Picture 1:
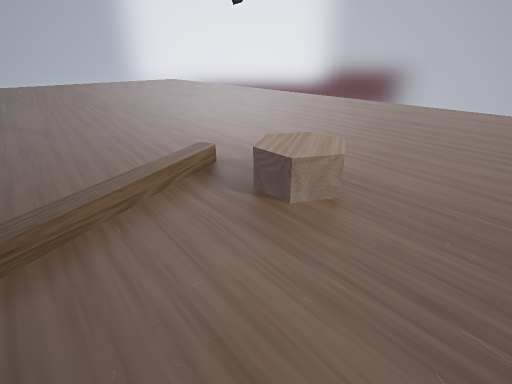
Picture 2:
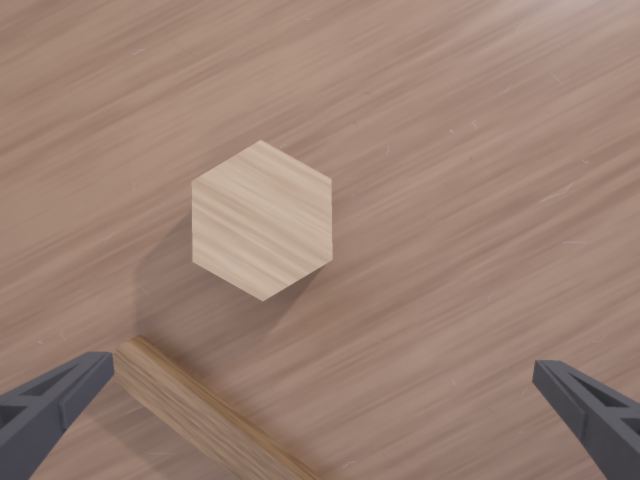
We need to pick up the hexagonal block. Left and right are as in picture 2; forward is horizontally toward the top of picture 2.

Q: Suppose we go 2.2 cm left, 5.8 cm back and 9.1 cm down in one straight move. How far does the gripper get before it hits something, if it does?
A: All the way
